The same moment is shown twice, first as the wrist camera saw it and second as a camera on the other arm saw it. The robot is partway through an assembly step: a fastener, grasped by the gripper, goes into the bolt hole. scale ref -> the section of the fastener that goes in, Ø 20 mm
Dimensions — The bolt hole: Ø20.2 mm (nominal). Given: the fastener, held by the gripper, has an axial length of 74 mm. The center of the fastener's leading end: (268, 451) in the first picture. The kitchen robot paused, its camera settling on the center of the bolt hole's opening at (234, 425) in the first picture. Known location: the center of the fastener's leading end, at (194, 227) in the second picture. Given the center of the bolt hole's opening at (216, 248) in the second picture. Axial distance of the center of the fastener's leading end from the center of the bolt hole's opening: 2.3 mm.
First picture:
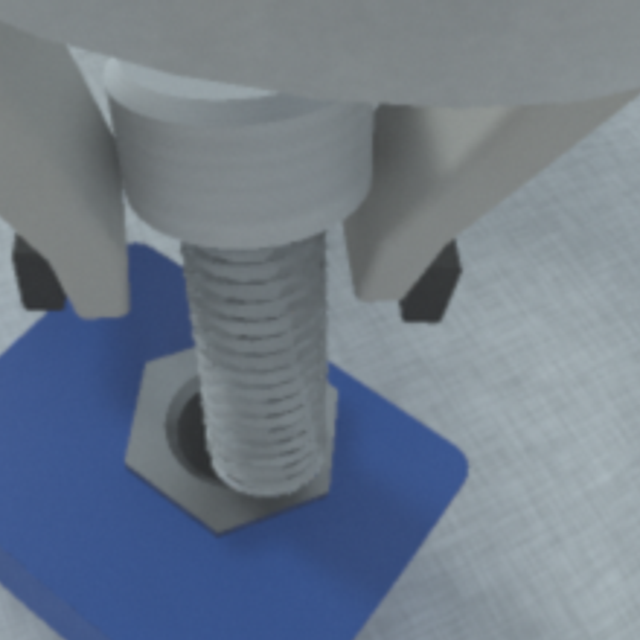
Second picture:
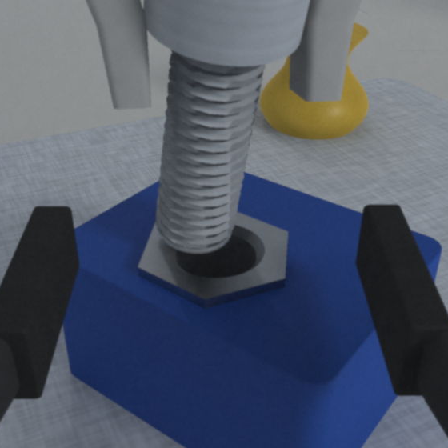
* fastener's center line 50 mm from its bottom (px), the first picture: (251, 210)
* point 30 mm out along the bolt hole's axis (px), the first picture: (245, 327)
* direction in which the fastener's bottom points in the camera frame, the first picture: [0.14, 0.70, 0.70]
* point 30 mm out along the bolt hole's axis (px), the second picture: (216, 137)
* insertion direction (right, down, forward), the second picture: [-0.01, 0.84, 0.54]
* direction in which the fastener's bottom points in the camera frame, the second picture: [-0.13, 0.71, 0.69]
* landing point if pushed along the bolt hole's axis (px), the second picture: (194, 235)
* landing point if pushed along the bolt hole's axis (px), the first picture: (267, 457)
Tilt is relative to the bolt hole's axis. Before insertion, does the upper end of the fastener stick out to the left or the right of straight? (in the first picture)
left
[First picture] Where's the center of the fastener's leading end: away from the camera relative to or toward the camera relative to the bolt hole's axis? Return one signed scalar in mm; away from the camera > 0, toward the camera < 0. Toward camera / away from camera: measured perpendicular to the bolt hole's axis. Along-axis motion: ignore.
-5.3
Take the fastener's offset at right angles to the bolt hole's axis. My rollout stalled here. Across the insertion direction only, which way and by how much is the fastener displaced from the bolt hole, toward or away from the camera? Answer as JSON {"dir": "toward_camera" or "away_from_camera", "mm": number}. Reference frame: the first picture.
{"dir": "toward_camera", "mm": 5.3}
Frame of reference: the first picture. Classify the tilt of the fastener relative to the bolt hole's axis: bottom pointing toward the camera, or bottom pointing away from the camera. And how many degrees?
toward, 11°
